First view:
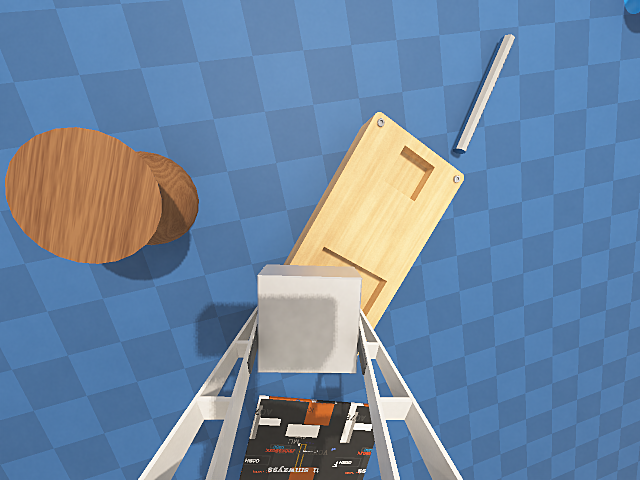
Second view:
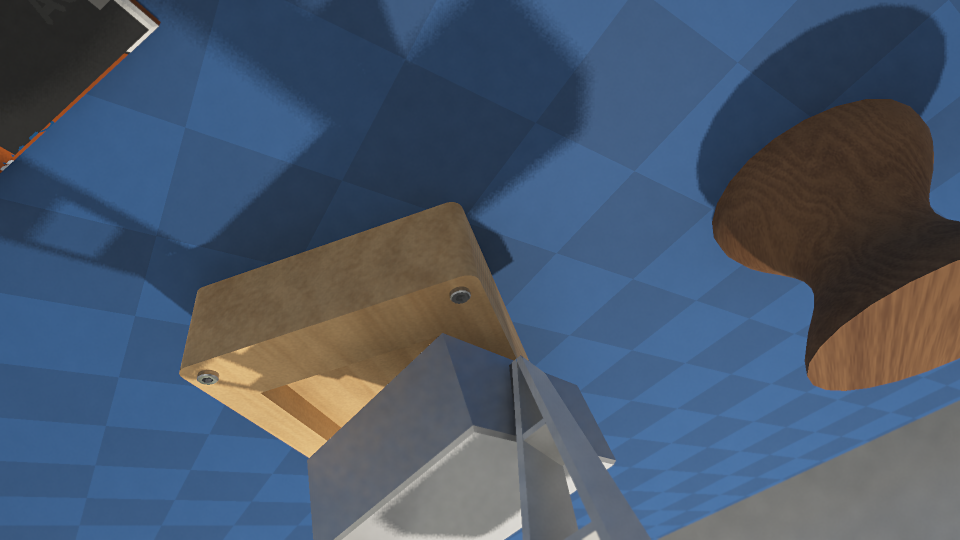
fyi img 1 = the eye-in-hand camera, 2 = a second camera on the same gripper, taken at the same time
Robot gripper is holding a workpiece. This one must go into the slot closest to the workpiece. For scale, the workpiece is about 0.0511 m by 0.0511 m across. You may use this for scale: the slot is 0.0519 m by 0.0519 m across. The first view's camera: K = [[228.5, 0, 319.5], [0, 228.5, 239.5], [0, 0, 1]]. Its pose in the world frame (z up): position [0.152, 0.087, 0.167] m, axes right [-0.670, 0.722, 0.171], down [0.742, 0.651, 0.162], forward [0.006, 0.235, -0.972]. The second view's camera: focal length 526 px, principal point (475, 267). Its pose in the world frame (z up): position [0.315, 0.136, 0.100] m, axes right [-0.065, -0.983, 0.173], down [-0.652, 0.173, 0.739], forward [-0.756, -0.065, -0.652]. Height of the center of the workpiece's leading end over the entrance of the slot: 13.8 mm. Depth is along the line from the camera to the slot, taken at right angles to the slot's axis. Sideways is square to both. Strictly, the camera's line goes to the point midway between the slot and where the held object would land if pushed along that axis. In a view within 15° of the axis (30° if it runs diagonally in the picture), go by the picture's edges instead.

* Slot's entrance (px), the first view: (337, 297)
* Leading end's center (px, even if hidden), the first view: (309, 306)
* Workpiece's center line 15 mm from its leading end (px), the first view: (309, 318)
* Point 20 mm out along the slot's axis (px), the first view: (345, 311)
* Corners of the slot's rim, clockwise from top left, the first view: (324, 246), (387, 281), (349, 343), (284, 314)
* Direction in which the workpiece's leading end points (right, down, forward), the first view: [-0.03, -0.13, 0.99]
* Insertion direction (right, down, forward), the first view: [-0.17, -0.16, 0.97]
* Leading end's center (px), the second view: (448, 418)
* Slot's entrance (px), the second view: (391, 404)
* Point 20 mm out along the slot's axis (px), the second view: (396, 472)
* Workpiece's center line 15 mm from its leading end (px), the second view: (464, 471)
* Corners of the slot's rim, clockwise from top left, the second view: (260, 393), (446, 333), (497, 413), (350, 457)
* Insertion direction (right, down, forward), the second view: [-0.17, -0.74, 0.65]
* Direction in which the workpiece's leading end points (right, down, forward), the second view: [-0.29, -0.67, 0.69]
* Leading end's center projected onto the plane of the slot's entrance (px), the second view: (441, 371)
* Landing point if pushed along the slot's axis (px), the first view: (306, 297)
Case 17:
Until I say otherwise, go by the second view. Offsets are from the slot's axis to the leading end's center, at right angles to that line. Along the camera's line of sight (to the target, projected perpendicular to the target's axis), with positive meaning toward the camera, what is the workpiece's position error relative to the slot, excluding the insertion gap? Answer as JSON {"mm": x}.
{"mm": 14.6}
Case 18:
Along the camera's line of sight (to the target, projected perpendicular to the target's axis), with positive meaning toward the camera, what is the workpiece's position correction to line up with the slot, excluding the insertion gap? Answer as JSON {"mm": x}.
{"mm": -14.6}
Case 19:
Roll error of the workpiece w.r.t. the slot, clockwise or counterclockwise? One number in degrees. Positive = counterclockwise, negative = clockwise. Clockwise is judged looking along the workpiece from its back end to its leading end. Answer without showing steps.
28
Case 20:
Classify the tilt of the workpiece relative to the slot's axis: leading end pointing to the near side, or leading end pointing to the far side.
Far side
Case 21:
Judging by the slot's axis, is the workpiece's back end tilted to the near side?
Yes
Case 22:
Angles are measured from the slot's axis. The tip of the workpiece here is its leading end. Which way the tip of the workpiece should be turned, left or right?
It should be turned to the right.
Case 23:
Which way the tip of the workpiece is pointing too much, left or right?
It points too much to the left.
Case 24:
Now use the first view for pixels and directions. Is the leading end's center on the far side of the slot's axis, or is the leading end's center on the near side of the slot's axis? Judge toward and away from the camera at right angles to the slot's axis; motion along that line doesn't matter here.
Near side
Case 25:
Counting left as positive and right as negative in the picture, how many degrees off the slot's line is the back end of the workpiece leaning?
6°
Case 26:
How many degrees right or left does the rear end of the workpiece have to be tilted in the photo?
6° right.
